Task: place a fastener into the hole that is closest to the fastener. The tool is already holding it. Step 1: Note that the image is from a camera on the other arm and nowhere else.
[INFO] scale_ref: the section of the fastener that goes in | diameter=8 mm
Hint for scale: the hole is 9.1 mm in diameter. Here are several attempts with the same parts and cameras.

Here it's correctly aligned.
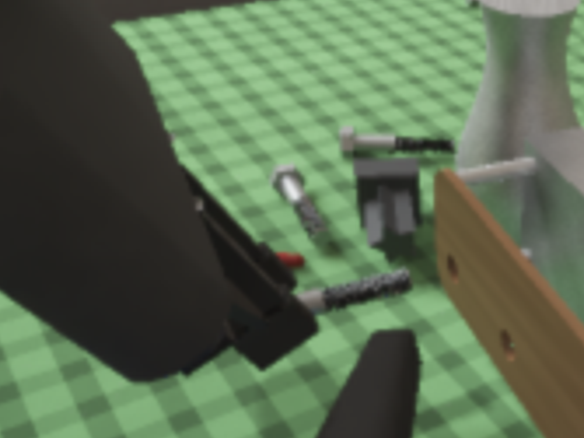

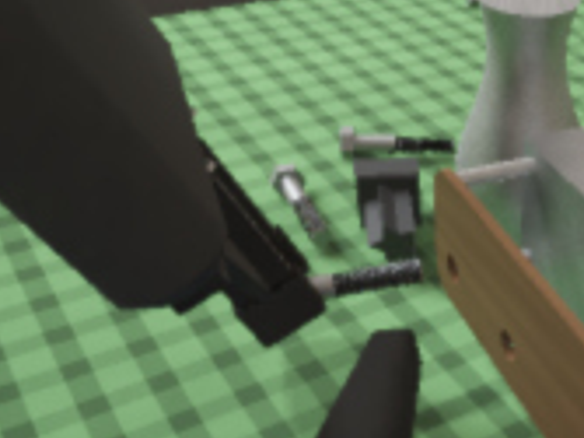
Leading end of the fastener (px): (419, 271)
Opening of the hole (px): (452, 269)

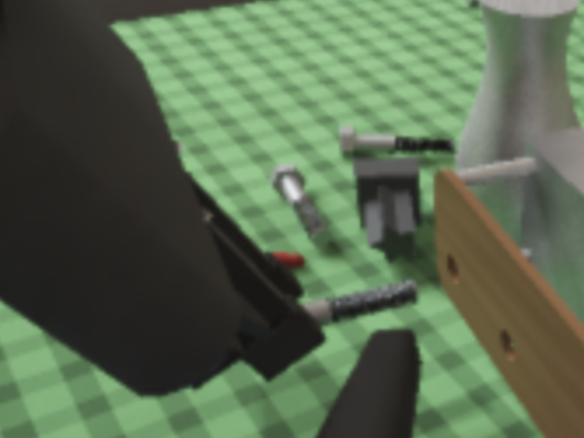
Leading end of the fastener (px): (414, 291)
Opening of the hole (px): (452, 269)

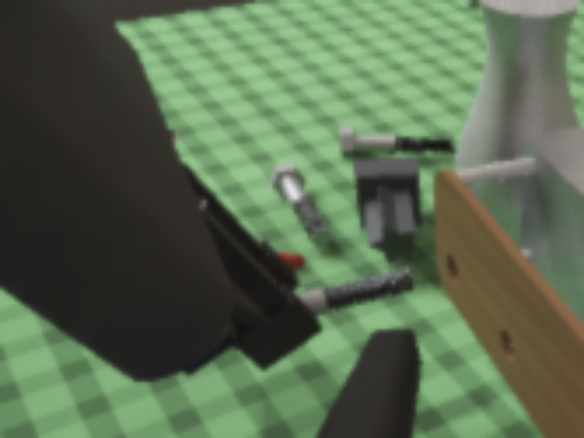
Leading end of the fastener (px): (409, 279)
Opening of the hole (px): (452, 269)

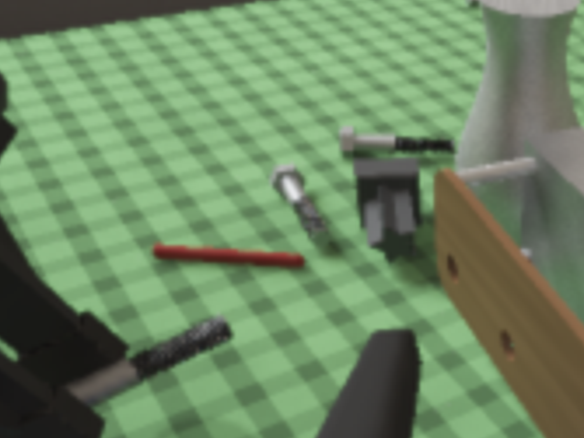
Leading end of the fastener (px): (226, 326)
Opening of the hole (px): (452, 269)

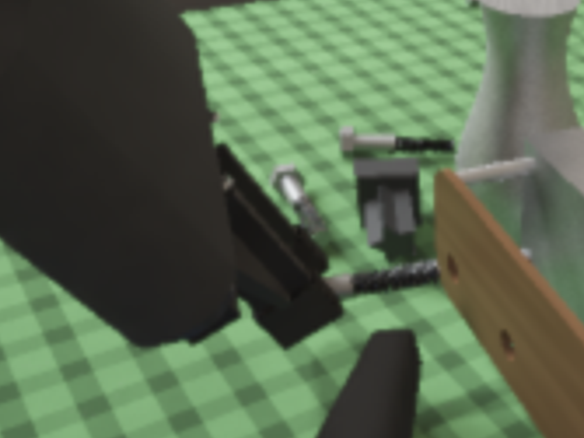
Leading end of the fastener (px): (437, 272)
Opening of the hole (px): (452, 269)

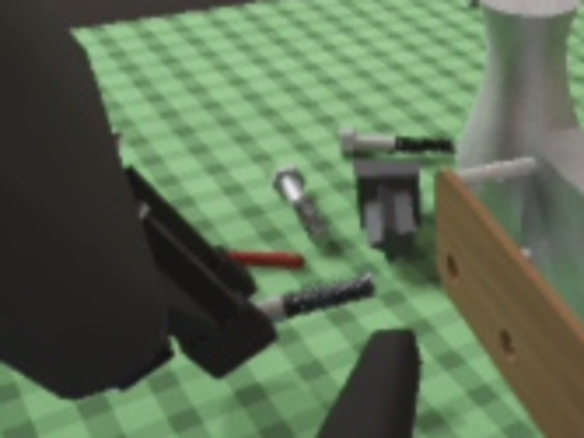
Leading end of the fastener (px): (372, 285)
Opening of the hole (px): (452, 269)

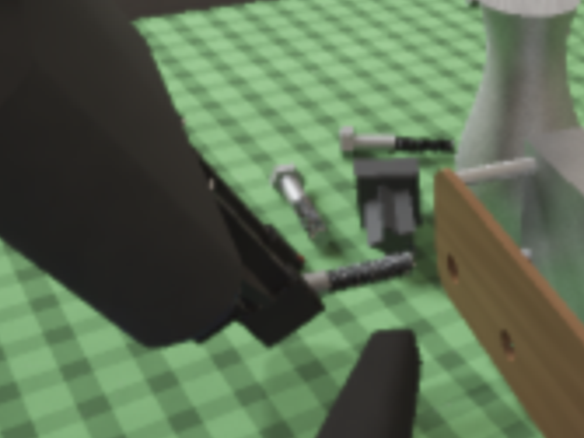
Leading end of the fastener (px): (411, 263)
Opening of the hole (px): (452, 269)
